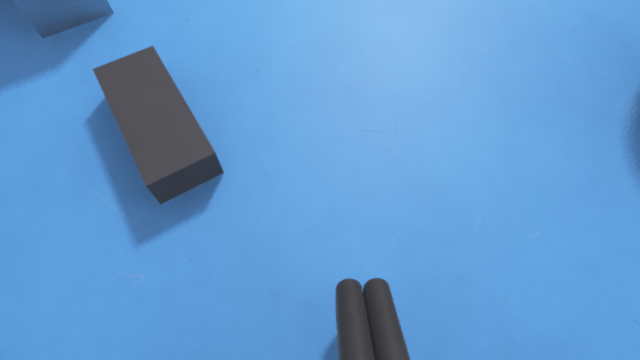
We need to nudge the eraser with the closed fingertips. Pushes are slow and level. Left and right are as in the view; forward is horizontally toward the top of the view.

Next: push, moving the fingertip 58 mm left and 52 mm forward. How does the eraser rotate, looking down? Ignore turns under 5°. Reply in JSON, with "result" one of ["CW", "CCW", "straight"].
{"result": "straight"}
